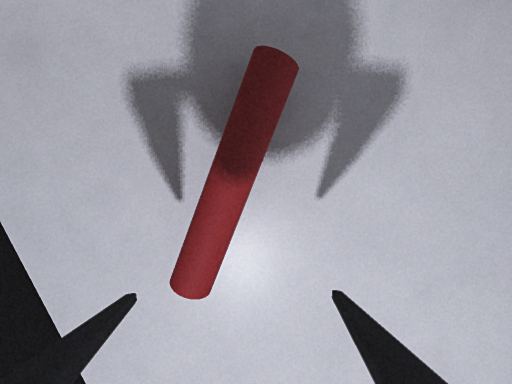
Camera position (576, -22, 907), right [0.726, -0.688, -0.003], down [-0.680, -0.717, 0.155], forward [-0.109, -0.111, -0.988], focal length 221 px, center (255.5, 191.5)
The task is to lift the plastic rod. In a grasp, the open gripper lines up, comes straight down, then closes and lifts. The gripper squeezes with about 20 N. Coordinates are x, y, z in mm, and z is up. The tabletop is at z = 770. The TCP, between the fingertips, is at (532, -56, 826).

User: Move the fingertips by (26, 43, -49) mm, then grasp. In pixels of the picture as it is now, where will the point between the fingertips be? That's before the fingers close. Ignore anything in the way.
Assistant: (222, 166)

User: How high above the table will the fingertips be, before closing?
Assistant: 7 mm

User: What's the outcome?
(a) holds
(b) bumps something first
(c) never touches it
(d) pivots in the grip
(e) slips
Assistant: a

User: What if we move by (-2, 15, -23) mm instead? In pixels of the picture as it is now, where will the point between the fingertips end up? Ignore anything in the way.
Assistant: (214, 249)

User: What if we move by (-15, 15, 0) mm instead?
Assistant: (182, 294)
